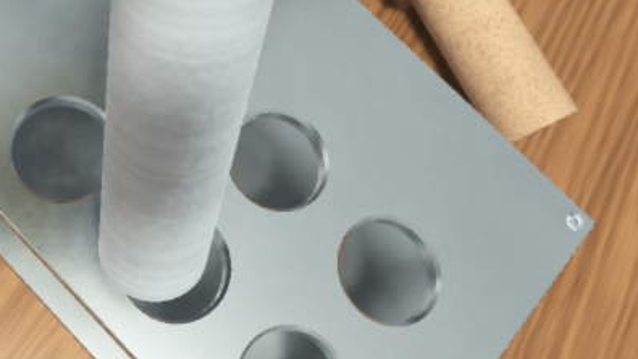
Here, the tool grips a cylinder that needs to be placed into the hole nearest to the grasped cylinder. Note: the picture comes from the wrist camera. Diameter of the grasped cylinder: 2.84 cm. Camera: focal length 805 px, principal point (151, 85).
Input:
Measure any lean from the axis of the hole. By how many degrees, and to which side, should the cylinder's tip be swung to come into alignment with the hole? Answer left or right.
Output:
5 degrees, left
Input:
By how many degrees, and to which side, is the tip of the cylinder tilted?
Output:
5° to the right
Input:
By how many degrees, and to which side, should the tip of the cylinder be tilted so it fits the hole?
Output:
5° to the left
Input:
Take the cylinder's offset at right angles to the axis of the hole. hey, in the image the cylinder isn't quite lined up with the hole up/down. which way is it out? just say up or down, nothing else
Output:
up
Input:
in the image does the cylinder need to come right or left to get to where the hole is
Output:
right
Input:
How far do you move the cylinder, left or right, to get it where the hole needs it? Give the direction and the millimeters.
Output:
7 mm right
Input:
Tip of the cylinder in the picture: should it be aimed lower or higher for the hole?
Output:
higher
